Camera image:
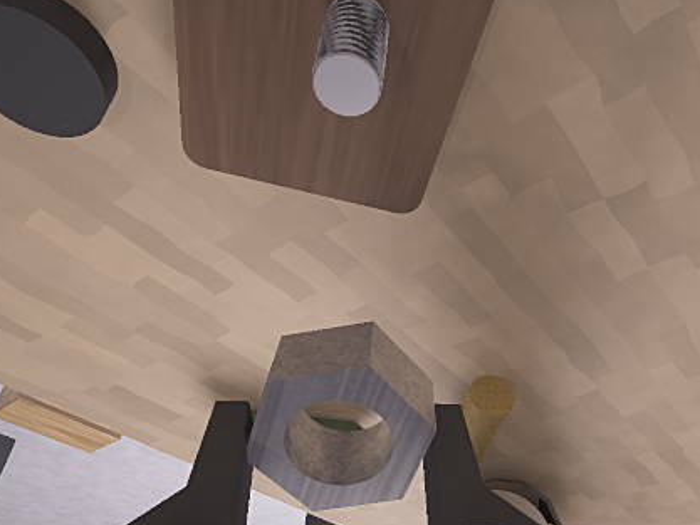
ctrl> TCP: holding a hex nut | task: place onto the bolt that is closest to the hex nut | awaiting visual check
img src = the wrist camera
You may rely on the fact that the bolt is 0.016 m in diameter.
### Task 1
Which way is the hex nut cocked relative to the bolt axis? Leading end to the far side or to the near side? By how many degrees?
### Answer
24 degrees to the far side
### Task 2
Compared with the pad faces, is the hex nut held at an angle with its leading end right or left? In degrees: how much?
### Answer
4 degrees right
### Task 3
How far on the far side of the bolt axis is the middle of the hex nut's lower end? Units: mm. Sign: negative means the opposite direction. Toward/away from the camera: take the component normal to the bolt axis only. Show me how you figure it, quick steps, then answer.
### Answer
Leading end at x=345, y=393, bolt at x=346, y=86
Gap along the axis ≈ 73.8 mm
Pushed straight on, it lands at x=378, y=126
Its miss has a component of 32.2 px to the far side
Scale that way ≈ 3.91 px/mm
Offset = 32.2 / 3.91 = 8.2 mm
Final answer: 8.2
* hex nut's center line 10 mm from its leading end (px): x=341, y=429
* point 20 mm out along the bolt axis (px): x=336, y=143
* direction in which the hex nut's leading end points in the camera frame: [-0.03, -0.53, 0.84]
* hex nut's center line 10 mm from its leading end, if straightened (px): x=339, y=446
